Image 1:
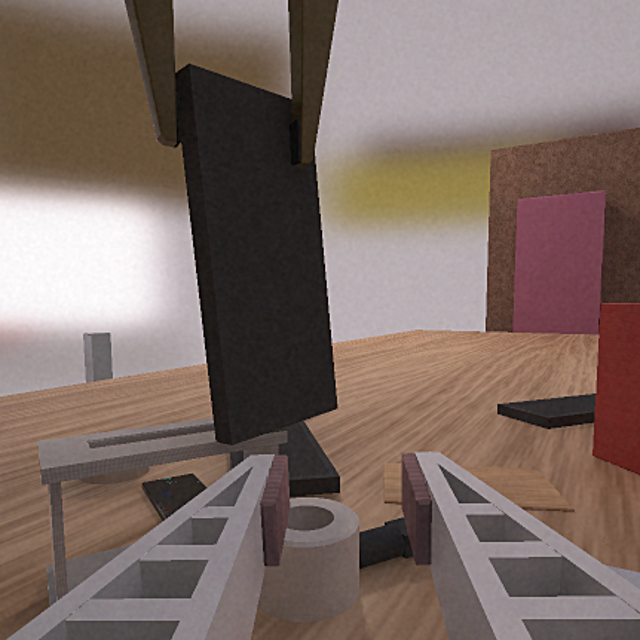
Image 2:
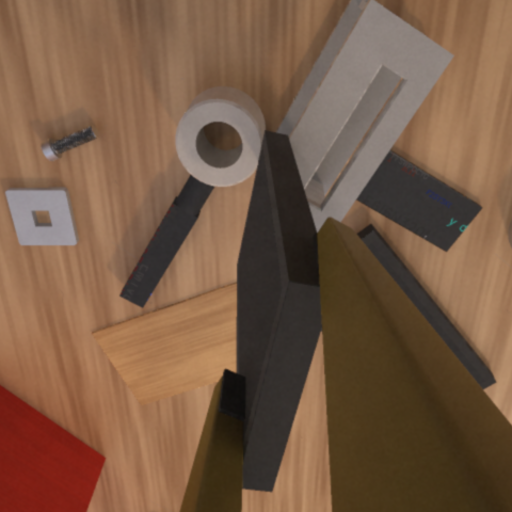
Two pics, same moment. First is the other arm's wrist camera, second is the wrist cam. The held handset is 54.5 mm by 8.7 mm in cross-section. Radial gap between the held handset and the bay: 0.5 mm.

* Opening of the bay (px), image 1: (172,432)
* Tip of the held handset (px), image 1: (282,424)
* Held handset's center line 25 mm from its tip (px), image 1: (275,358)
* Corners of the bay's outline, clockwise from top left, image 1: (87,441), (238,420), (248,425), (90,448)
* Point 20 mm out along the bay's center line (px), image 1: (170,378)
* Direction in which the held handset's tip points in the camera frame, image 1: [0.09, 0.99, 0.10]
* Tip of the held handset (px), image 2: (261,202)
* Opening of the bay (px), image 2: (349,142)
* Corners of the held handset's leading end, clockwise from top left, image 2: (264,129), (288,135), (257,267), (236,263)
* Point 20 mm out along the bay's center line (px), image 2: (354,159)
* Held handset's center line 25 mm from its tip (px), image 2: (263,227)
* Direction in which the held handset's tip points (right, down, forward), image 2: [-0.07, -0.50, 0.86]
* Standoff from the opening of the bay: 1.9 mm
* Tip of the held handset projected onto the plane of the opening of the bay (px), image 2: (261,201)
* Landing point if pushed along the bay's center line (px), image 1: (282,429)
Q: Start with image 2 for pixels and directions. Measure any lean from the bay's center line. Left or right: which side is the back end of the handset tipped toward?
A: Right
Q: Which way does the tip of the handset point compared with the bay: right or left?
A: Left
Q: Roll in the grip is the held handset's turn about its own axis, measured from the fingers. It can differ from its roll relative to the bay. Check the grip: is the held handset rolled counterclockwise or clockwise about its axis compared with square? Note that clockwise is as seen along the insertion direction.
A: Counterclockwise
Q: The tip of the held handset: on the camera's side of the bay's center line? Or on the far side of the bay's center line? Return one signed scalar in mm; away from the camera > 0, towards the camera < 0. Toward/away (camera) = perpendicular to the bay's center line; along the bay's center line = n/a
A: 20.7
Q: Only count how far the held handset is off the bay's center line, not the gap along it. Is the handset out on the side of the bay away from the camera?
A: Yes
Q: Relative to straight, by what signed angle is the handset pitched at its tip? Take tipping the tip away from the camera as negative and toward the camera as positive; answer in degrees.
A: -2°
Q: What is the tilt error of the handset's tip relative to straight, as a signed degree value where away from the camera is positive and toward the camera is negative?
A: +2°
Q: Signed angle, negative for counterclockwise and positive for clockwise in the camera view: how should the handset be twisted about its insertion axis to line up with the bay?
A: 17°
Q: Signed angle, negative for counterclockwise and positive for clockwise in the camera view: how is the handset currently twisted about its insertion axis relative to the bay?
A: -17°
